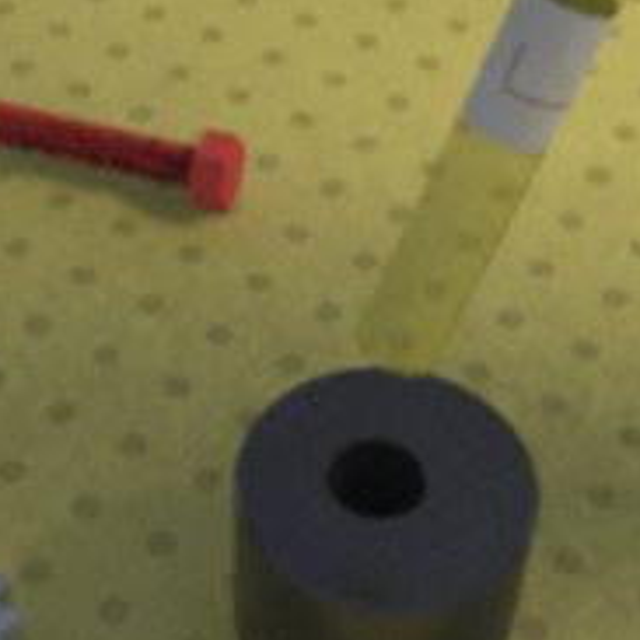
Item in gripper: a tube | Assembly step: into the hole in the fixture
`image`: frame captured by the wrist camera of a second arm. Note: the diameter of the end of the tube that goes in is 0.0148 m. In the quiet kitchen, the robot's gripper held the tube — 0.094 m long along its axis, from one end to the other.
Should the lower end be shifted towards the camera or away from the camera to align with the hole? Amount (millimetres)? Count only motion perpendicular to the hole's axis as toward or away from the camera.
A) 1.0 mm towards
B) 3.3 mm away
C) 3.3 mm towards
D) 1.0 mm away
B
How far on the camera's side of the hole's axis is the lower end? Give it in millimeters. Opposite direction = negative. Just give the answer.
3.3
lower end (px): [393, 350]
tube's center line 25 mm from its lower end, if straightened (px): [406, 247]
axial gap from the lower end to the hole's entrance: 39.9 mm
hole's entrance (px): [377, 475]
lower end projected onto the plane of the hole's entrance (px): [377, 489]
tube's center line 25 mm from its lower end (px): [451, 234]
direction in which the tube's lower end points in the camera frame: [-0.32, 0.74, 0.59]
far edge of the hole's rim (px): [381, 437]
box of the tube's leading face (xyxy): [357, 325, 430, 377]
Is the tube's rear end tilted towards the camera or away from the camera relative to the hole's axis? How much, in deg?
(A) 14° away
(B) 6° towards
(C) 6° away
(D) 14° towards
A
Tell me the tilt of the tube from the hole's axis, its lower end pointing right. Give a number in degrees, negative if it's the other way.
-16
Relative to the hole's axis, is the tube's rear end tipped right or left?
right
